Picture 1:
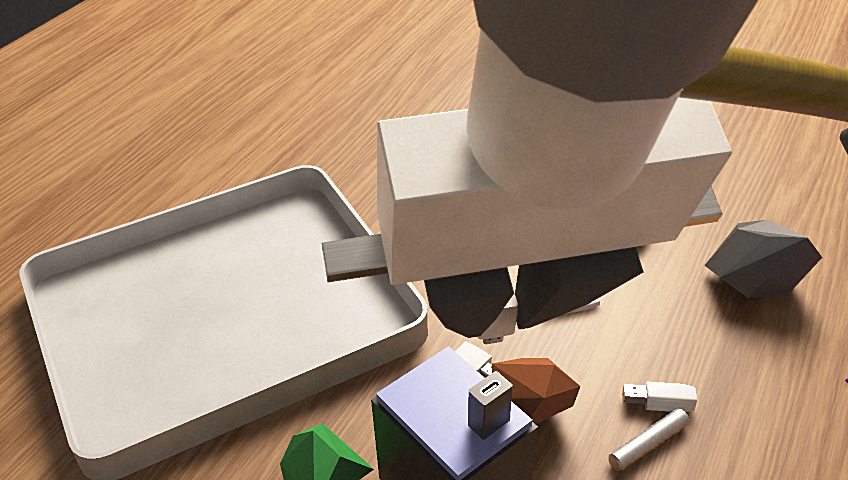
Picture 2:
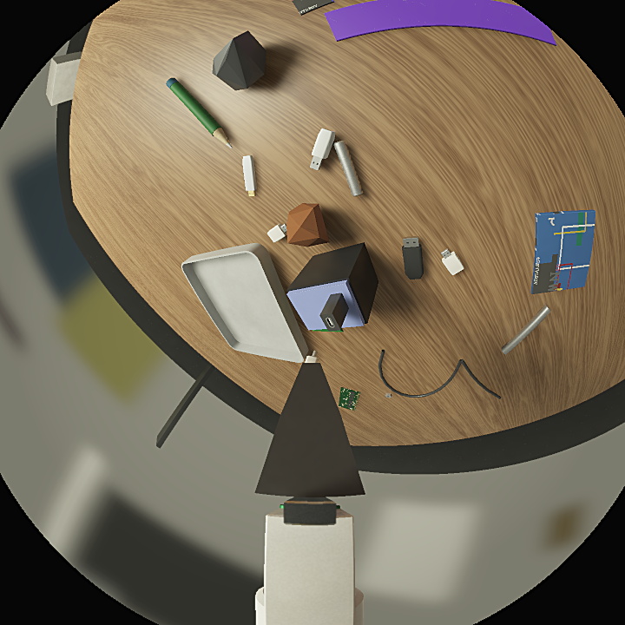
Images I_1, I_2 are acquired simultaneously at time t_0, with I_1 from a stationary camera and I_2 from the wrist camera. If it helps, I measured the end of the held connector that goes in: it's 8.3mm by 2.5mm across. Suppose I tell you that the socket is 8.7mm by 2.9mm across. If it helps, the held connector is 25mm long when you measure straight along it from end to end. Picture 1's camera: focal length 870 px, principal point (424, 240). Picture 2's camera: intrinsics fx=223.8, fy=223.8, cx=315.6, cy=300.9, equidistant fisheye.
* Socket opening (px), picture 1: (490, 387)
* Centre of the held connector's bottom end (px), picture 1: (492, 341)
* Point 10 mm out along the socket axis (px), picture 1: (491, 372)
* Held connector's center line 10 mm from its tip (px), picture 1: (494, 326)
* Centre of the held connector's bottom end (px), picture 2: (315, 354)
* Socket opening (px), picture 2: (330, 322)
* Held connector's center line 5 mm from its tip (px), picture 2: (313, 360)
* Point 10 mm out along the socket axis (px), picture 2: (325, 332)
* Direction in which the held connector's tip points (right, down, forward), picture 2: [0.25, -0.63, 0.74]
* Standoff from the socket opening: 29.4 mm
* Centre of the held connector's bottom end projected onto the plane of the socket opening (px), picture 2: (330, 322)
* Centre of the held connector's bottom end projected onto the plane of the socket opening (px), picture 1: (490, 387)
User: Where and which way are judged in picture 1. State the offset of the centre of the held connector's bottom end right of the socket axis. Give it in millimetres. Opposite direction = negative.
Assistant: 0.2
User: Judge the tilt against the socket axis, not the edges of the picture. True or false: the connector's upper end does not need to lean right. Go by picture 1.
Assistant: true
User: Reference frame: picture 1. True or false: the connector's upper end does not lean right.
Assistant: false
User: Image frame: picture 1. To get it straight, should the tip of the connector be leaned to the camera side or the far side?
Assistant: Lean it 6° to the camera side.
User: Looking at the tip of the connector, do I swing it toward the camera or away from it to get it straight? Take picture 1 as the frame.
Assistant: Toward
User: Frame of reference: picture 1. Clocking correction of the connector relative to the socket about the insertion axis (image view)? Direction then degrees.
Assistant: CCW 28 deg
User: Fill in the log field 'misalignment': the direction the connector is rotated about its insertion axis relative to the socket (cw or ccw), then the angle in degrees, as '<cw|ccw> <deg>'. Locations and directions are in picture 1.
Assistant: cw 28
